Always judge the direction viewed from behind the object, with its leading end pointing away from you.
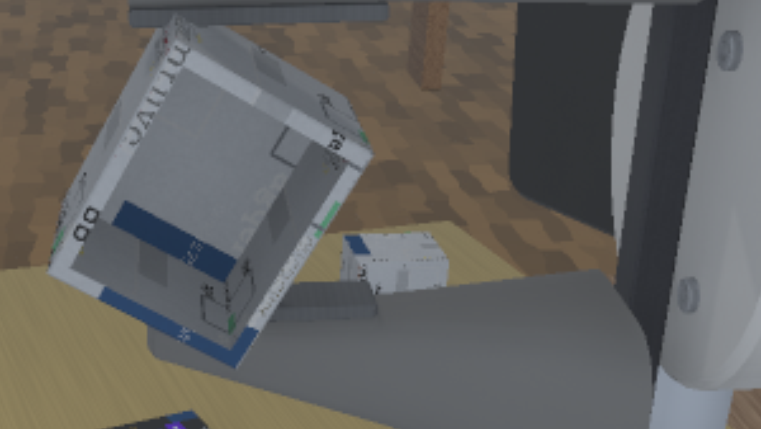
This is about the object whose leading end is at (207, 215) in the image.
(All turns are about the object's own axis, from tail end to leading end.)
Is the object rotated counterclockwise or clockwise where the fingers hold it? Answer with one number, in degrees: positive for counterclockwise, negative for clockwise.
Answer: 31
